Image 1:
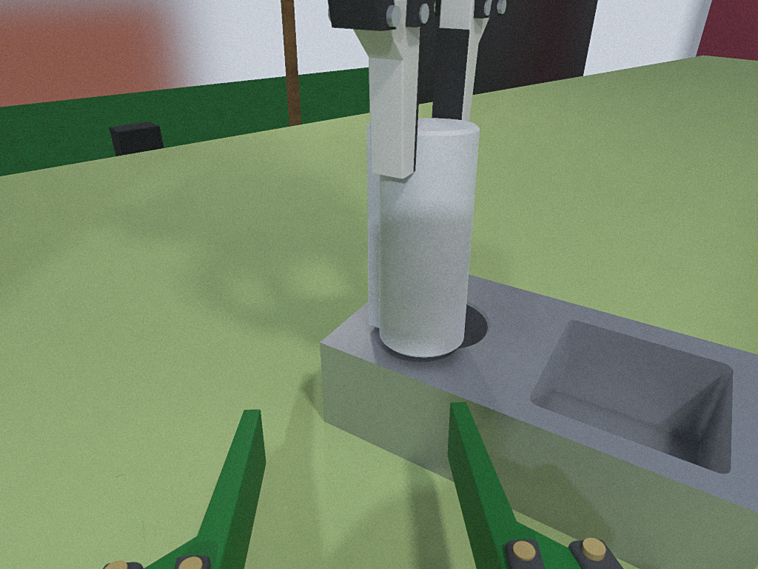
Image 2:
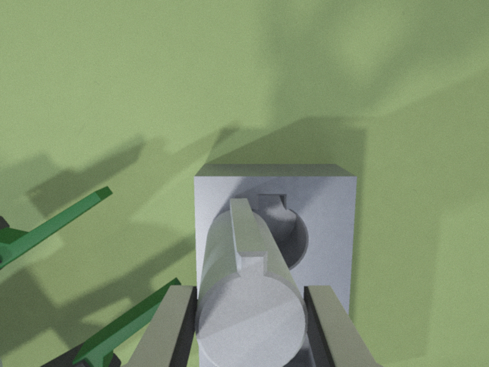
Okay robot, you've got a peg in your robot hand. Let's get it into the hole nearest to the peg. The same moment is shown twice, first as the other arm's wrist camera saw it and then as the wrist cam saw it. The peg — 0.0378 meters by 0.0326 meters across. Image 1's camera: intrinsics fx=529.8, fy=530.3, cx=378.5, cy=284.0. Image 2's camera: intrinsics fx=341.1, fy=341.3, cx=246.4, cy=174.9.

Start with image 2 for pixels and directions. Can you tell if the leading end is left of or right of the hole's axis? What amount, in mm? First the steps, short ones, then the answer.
Leading end at (238, 239), hole at (271, 240)
Gap along the axis ≈ 1.6 mm
Pushed straight in, it lands at (238, 238)
Its miss has a component of 32.1 px left
Scale that way ≈ 1.93 px/mm
Offset = 32.1 / 1.93 = 16.6 mm
Answer: Left, 16.6 mm

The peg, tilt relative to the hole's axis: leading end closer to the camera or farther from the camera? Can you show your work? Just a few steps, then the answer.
If it were straight, the peg would be seen about 21° from end-on
It's seen about 18° from end-on
Its back end leans 21 - 18 = 3° closer to the camera, so its leading end points farther from the camera
Answer: Farther

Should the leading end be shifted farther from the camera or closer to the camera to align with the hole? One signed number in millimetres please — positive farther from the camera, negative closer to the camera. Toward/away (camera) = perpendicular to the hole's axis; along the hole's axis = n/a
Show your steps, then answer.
Image 2: leading end at (238, 239), hole at (271, 240)
Image 1: leading end at (421, 336), hole at (442, 320)
Let g be the gap along the axis, d the offset away from image 2's camera, and s the offset to the right in image 2
s ≈ -16.6 mm
In image 2 it looks -3.6 mm out along the axis: 0.37 g + 0.92 d + 0.12 s = -3.6
In image 1 it looks -7.0 mm out along the axis: 0.83 g - 0.17 d + 0.52 s = -7.0
Solving: g = 1.5 mm, d = -2.3 mm
Answer: 2.3

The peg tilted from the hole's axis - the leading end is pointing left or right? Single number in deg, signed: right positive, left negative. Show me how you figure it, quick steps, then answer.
Leading end at (238, 239)
50 mm back along its center line: (245, 281)
If it were straight, that would be at (235, 289)
The difference has a component of 10.5 px right
At about 2.71 px/mm, that's 10.5 / 2.71 = 3.9 mm
Its back end leans asin(3.9 / 50) = 4° that way, so its leading end points left
Answer: -4
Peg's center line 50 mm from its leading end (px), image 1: (426, 212)
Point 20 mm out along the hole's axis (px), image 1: (446, 278)
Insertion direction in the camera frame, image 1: [-0.01, 0.87, 0.50]
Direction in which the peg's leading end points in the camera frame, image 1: [0.00, 0.91, 0.42]
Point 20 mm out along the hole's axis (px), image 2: (274, 256)
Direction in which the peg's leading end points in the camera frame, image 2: [-0.07, -0.12, 0.99]
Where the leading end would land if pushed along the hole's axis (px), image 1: (421, 339)

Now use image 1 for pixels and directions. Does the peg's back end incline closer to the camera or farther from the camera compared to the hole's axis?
Farther

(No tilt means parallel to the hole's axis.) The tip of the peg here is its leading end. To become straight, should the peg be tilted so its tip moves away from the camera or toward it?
It should be tilted so its tip moves away from the camera.
